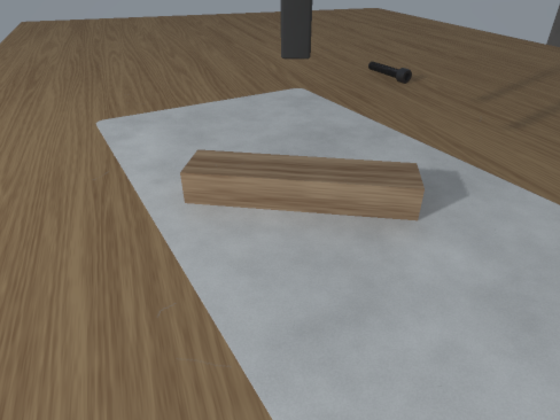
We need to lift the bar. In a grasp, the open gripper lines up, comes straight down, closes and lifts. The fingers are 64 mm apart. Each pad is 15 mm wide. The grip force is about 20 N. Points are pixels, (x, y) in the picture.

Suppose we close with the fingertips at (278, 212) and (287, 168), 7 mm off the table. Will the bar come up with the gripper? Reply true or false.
true
